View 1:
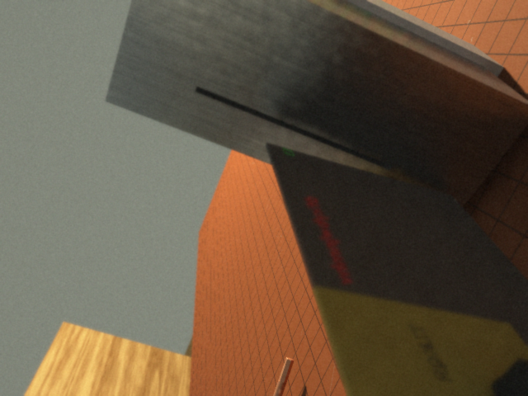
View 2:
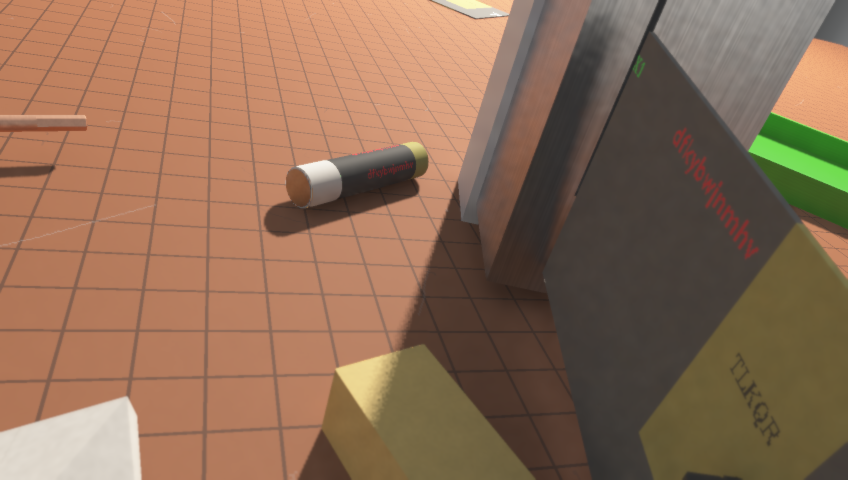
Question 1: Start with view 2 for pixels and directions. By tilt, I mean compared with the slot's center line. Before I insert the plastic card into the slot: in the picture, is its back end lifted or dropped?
Dropped

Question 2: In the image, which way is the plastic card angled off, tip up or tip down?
Tip up

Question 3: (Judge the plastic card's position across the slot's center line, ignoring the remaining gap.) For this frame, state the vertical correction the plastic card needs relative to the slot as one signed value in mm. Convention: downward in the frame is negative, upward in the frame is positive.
+18.0 mm

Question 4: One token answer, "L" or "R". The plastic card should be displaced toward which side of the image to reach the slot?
R

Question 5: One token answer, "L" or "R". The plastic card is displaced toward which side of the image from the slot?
L

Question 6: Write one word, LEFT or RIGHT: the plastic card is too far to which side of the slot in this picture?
LEFT

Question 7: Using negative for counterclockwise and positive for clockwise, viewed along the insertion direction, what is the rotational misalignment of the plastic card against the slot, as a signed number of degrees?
-3°

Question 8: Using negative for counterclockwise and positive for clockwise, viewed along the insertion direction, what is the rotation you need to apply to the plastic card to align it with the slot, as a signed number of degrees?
+3°

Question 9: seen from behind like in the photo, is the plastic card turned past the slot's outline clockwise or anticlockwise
anticlockwise
